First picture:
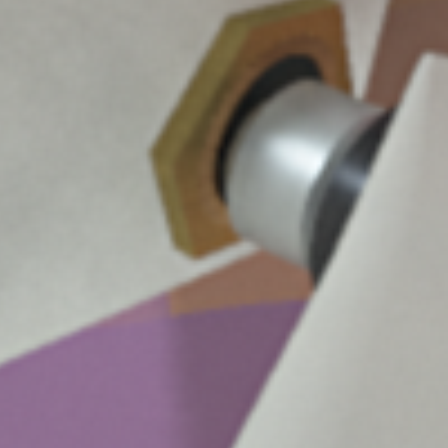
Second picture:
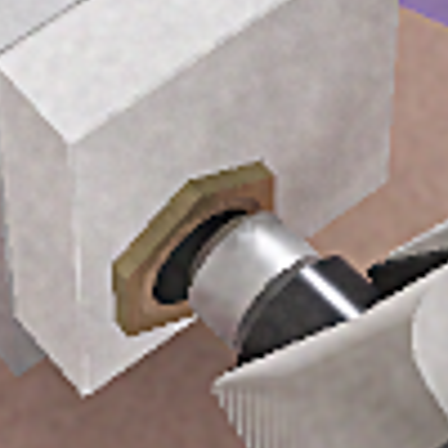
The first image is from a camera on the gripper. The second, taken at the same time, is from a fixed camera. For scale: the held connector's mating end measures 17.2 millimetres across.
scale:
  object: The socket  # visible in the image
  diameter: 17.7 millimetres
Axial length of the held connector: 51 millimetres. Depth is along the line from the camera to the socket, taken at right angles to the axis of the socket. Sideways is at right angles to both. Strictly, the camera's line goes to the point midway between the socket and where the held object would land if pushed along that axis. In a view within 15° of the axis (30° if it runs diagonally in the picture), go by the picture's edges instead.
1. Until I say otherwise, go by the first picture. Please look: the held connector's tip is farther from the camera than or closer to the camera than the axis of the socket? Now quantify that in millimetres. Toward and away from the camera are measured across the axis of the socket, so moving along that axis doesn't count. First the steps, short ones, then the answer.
The first picture: tip at x=265, y=152, socket at x=270, y=130
The second picture: tip at x=221, y=251, socket at x=202, y=256
Let g be the gap along the axis, d the offset away from the first picture's camera, and s the offset downward in the first picture
s ≈ 2.1 mm
In the first picture it looks 0.7 mm out along the axis: 0.87 g + 0.5 d = 0.7
In the second picture it looks 2.5 mm across the axis (right is positive): -0.77 d - 0.64 s = 2.5
Solving: g = 3.7 mm, d = -5.0 mm
Answer: 5.0 mm closer
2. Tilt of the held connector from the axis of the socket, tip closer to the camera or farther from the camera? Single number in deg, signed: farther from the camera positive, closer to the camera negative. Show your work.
Tip at x=265, y=152
10 mm back along its center line: x=344, y=189
If it were straight, that would be at x=343, y=195
The difference has a component of 1.8 px closer to the camera
At about 4.62 px/mm, that's 1.8 / 4.62 = 0.4 mm
Its tail end leans asin(0.4 / 10) = 2° that way, so its tip points farther from the camera
Answer: 2
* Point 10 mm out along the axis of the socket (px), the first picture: x=345, y=172
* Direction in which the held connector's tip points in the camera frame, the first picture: [-0.82, -0.31, 0.47]
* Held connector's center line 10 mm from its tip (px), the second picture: x=272, y=298
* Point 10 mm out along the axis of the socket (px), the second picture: x=248, y=306
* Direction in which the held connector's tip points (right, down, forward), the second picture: [-0.65, -0.51, 0.56]
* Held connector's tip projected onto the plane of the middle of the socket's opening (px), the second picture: x=205, y=233
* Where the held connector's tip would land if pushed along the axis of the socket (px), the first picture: x=238, y=137
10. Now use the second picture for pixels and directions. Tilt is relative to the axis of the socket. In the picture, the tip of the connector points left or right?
left
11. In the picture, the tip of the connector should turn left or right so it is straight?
right
